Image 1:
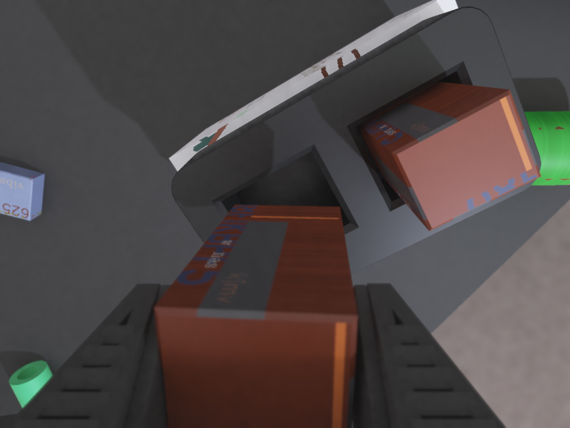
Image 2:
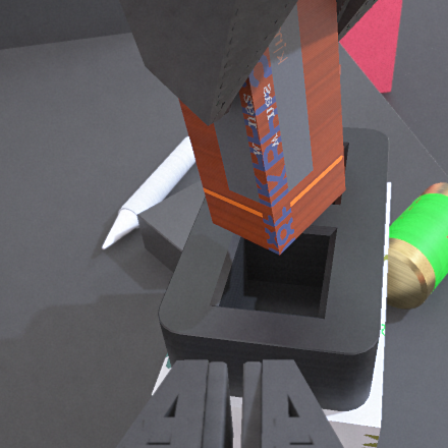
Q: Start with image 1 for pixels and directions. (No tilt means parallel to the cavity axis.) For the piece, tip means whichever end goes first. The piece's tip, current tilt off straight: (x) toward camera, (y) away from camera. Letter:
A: y
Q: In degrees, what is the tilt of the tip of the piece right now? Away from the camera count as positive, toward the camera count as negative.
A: +4°
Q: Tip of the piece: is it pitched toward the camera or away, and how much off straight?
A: Away, 4°
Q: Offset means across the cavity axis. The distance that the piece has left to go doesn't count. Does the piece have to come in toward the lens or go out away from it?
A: in
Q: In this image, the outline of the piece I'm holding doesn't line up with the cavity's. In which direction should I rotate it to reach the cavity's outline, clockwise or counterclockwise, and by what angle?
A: Counterclockwise, 29°.
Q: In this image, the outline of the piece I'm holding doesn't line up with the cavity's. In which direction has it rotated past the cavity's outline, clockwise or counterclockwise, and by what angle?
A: Clockwise, 29°.
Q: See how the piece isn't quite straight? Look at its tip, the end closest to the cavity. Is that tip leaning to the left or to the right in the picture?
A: Right
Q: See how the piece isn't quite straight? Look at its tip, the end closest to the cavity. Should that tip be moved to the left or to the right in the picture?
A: Left
